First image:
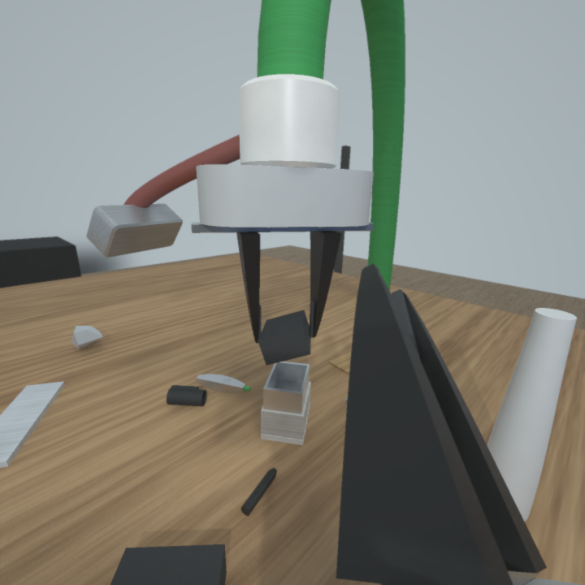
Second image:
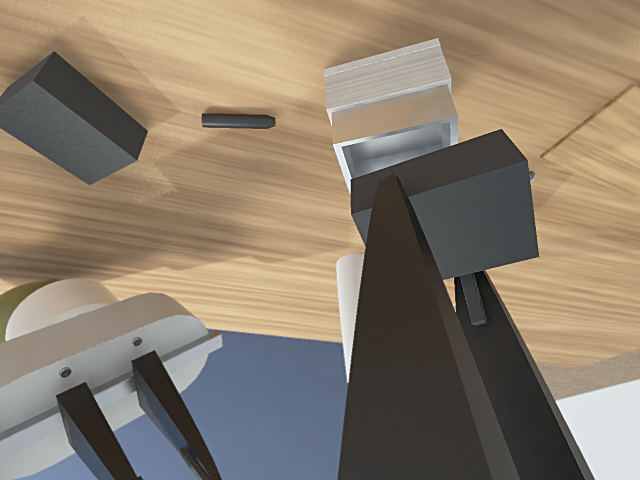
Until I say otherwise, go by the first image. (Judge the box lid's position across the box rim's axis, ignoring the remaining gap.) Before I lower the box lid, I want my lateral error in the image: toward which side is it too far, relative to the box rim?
The right.
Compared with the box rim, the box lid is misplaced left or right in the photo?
Right
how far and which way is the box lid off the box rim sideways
1.3 mm right
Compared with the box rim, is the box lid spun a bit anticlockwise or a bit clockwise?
anticlockwise
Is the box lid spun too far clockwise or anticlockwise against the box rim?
anticlockwise
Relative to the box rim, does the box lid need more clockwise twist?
Yes.
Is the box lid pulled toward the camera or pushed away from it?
pushed
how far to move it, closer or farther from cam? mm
closer, 9.2 mm
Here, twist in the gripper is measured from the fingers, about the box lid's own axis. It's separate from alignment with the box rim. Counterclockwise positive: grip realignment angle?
+20°
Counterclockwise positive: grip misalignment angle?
-20°
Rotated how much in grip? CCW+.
-20°
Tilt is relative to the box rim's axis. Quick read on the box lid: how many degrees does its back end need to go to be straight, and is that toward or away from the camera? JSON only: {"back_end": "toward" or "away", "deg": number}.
{"back_end": "toward", "deg": 5}
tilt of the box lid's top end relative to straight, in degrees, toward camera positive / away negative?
-5°
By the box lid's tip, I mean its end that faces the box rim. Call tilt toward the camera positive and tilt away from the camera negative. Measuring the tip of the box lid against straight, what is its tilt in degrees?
+5°
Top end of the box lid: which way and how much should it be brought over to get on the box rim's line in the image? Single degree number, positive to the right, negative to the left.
18°
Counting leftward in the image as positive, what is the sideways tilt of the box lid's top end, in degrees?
18°
